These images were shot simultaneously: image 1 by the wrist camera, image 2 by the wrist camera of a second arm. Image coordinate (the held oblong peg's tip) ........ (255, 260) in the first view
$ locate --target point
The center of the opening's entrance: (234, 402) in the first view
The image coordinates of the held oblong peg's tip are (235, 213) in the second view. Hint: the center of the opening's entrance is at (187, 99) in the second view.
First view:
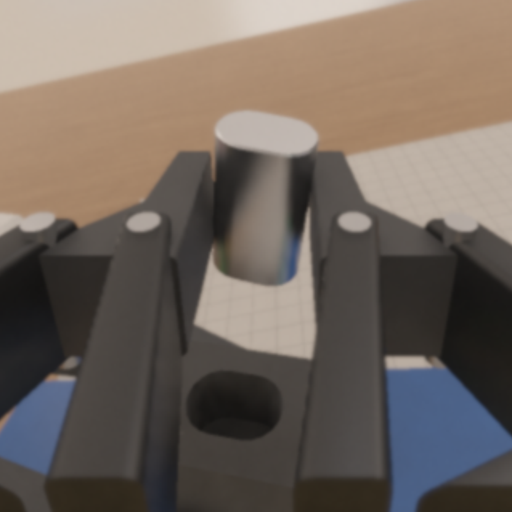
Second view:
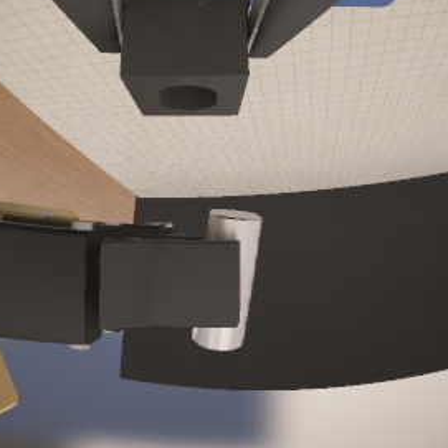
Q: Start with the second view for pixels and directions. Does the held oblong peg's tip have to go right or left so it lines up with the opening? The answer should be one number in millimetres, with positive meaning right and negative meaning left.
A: -12

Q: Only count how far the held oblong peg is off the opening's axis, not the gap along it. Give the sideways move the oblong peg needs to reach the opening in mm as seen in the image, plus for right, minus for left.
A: -12 mm

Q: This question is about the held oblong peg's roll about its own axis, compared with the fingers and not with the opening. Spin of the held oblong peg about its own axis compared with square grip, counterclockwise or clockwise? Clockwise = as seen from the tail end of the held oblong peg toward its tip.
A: Clockwise

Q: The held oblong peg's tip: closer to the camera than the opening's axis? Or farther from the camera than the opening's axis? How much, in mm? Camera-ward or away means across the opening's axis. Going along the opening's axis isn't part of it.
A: 3 mm farther

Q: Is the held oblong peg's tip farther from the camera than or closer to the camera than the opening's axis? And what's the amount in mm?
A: 3 mm farther

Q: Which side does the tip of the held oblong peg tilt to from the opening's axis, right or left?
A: Right

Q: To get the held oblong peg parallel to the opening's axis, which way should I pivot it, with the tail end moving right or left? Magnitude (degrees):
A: 7° right

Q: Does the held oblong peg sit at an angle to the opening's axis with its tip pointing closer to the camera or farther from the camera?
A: Closer

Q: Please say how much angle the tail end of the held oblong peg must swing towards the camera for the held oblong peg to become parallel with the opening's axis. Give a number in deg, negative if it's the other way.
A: 7
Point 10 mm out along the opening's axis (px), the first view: (232, 370)
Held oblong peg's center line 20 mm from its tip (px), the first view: (262, 189)
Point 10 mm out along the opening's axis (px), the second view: (187, 136)
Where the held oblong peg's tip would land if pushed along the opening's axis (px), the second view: (233, 101)
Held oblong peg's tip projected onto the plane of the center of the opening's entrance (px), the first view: (258, 358)

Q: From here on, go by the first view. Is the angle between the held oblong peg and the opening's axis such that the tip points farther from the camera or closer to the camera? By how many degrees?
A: 9° farther

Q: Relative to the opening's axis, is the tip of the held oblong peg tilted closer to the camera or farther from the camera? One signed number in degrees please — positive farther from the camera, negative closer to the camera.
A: 9
